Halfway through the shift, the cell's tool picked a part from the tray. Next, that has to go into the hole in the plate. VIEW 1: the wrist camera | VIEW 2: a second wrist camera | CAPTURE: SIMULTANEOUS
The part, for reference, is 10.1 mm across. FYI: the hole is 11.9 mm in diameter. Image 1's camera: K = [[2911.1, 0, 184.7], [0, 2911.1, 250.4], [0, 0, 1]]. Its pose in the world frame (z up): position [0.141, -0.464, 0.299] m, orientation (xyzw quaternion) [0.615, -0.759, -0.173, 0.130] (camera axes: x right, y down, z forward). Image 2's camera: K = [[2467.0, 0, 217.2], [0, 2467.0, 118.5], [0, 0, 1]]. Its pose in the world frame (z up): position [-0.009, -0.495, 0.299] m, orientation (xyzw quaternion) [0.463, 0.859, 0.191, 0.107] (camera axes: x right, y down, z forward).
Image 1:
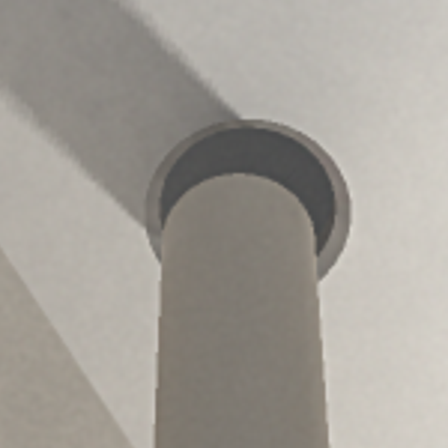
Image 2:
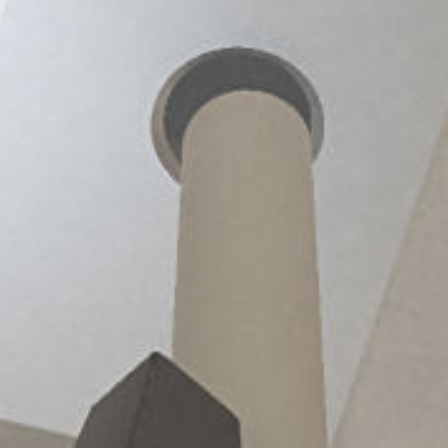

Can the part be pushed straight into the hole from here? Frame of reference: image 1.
Yes. It's lined up and straight, so slide it straight in.
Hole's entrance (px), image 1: (247, 214)
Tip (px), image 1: (238, 243)
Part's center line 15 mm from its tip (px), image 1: (240, 346)
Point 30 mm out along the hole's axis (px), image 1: (250, 428)
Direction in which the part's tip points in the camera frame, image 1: [0.01, -0.42, 0.91]
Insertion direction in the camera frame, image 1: [0.02, -0.42, 0.91]
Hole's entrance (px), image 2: (237, 126)
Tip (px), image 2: (246, 148)
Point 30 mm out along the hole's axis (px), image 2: (237, 314)
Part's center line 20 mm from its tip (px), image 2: (247, 271)
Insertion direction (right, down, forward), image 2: [0.01, -0.43, 0.90]
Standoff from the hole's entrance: 4 mm
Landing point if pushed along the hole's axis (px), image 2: (246, 128)
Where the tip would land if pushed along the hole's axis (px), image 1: (238, 220)
